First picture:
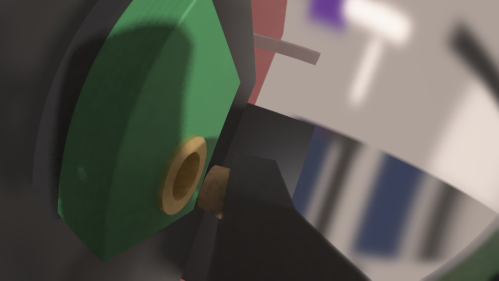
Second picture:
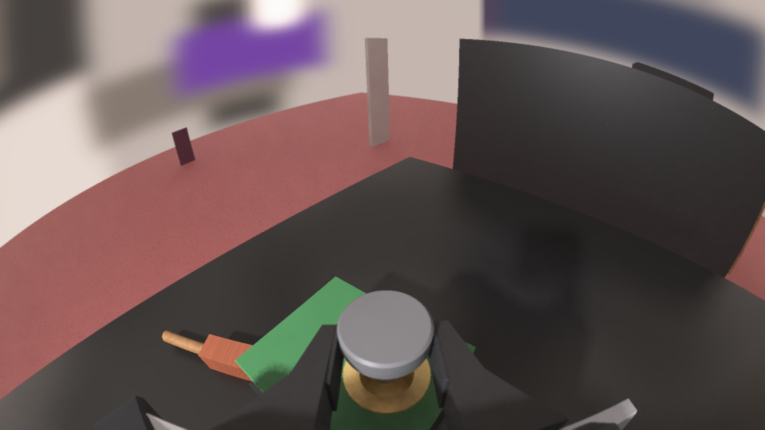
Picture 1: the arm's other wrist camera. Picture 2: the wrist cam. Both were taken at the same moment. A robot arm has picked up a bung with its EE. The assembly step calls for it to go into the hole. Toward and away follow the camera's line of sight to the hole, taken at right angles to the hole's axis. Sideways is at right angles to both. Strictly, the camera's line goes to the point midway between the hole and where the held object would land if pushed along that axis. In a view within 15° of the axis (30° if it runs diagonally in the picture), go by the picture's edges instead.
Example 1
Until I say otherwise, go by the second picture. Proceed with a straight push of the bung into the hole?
Yes. It's lined up and straight, so push it straight in.
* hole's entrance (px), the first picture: (187, 176)
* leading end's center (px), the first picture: (208, 186)
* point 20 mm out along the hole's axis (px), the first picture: (230, 195)
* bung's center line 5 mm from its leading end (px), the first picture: (219, 190)
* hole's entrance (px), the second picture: (386, 372)
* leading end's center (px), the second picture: (386, 362)
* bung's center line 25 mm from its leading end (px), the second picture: (385, 327)
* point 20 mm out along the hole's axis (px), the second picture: (386, 350)
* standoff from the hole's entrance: 10.1 mm
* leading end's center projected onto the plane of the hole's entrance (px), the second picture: (386, 372)
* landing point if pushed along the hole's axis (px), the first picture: (187, 176)
